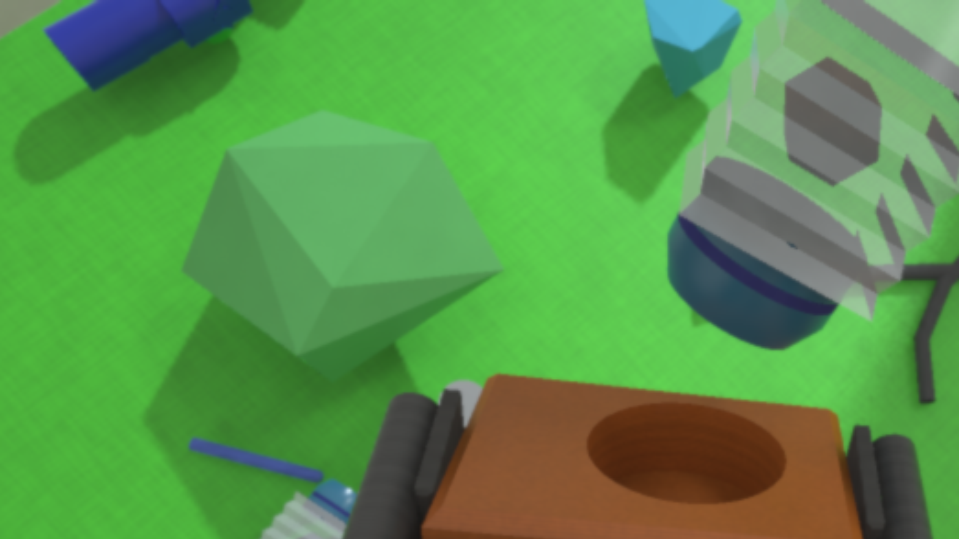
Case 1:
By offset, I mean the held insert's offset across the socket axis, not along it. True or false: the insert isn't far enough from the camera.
False
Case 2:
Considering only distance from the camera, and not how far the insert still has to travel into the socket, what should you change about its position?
Move it closer to the camera
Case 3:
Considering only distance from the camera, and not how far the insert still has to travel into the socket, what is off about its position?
It is too far from the camera
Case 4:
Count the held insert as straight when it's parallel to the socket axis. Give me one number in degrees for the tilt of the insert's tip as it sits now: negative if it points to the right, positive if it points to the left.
+23°
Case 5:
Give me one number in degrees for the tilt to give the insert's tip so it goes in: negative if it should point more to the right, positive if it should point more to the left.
-23°
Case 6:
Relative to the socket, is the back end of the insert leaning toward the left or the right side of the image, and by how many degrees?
Toward the right side, 23 degrees
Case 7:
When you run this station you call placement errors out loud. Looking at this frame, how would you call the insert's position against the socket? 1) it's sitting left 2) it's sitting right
2
